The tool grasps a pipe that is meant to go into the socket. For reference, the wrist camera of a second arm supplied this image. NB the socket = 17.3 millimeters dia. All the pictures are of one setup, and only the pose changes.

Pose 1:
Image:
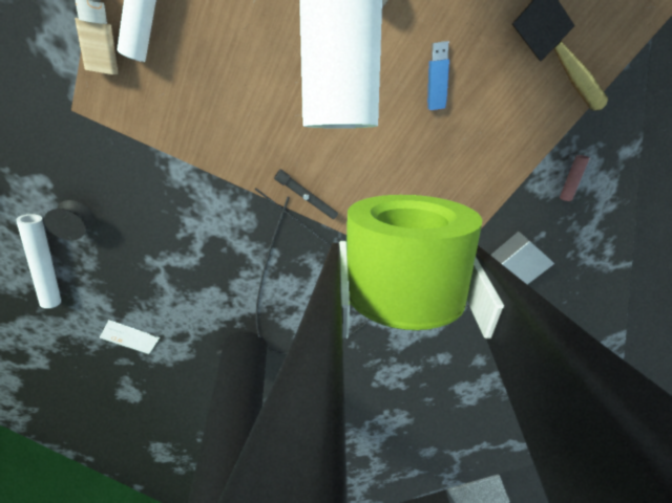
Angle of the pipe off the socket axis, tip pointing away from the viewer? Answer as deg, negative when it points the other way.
-9.0
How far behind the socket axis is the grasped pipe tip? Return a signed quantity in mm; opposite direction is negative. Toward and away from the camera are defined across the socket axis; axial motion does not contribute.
1.3
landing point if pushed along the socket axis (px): (340, 208)

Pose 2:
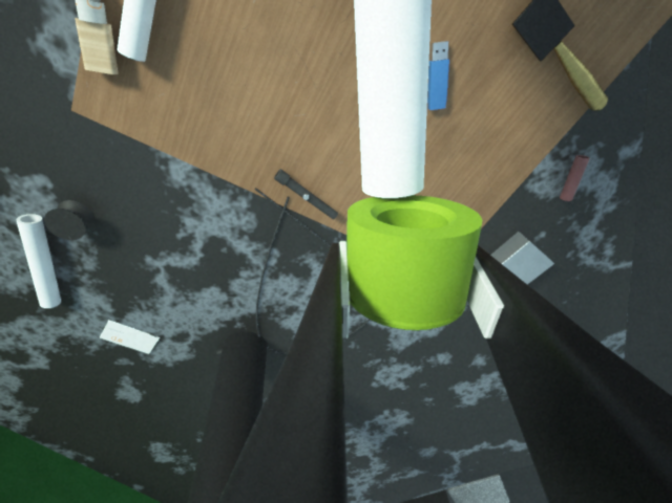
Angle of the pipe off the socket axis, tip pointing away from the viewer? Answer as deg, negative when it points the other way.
3.1
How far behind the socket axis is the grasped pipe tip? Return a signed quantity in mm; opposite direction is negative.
14.8
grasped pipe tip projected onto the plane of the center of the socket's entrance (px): (392, 195)

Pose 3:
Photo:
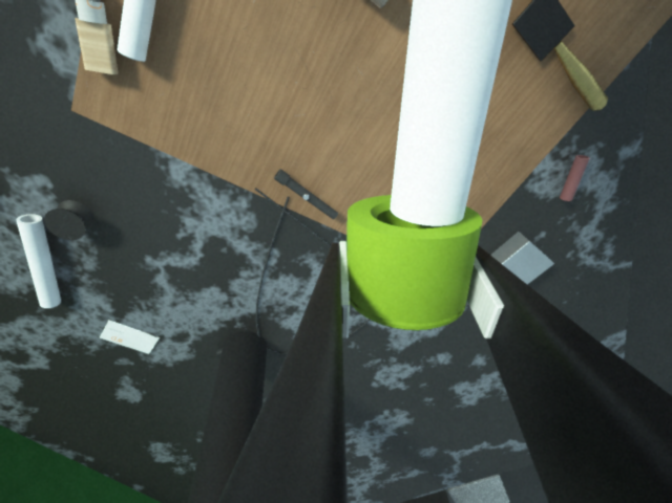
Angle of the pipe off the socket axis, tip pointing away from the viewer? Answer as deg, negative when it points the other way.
3.0
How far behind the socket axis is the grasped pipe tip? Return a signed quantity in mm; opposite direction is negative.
-1.3
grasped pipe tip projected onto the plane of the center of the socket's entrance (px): (425, 215)

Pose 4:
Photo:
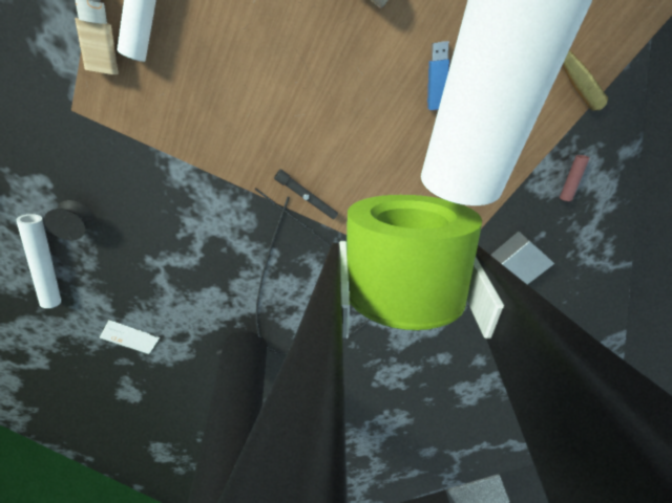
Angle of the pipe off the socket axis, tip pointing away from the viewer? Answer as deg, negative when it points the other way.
15.6
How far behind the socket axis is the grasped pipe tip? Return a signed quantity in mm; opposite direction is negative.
-3.8
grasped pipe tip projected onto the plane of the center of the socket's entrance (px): (454, 222)

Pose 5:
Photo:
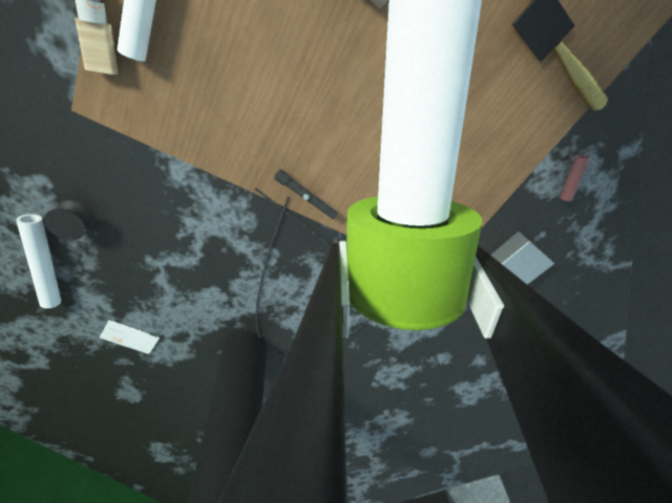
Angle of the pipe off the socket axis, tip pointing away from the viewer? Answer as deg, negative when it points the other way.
0.0
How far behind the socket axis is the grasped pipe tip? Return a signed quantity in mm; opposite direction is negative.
0.0
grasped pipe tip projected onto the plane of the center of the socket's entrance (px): (412, 213)

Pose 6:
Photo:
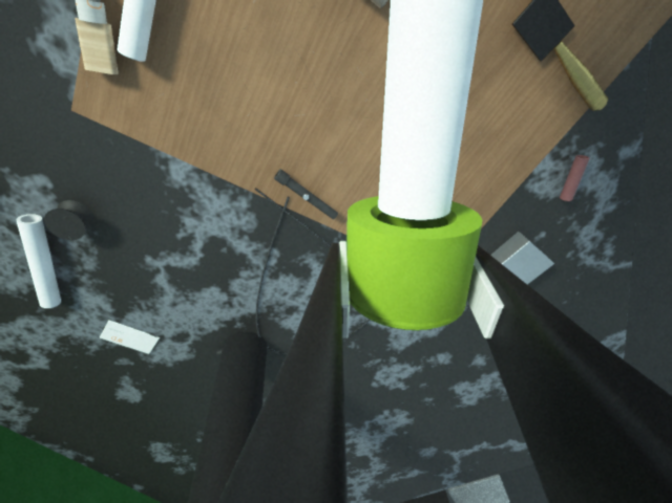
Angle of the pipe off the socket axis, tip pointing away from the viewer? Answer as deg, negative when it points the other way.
0.0
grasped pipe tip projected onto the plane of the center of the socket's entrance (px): (412, 213)

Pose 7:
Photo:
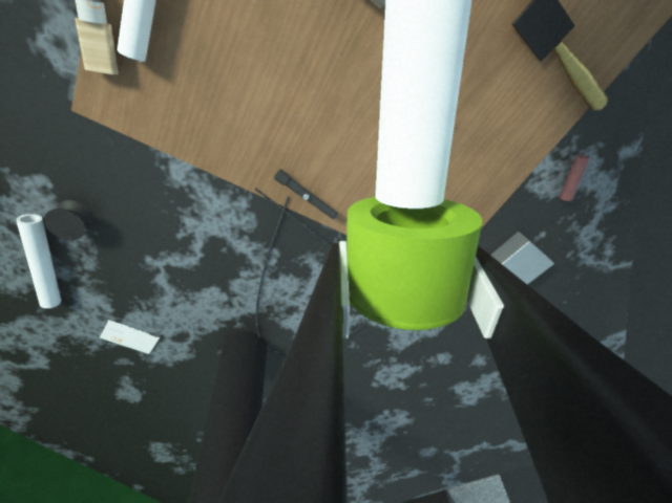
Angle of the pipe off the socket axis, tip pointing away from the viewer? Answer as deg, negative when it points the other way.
0.0
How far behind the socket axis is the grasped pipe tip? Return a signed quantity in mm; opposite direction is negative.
5.6
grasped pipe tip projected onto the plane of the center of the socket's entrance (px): (408, 205)

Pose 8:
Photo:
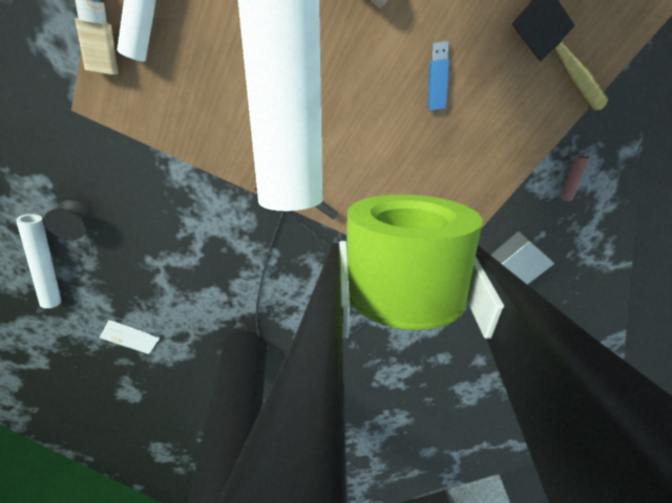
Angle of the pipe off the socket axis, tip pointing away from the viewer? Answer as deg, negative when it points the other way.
0.0
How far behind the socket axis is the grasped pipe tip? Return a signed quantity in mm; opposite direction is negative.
8.1
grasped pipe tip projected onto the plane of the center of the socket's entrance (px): (291, 201)
